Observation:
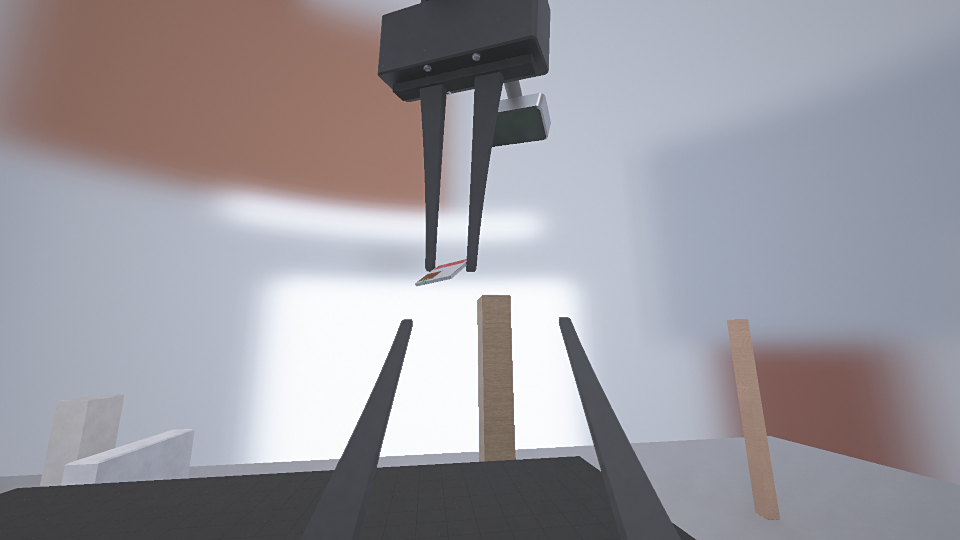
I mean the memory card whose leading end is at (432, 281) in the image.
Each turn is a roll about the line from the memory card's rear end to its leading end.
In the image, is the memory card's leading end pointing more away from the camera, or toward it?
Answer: Toward
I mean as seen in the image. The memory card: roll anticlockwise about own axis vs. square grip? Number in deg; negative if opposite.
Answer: 12
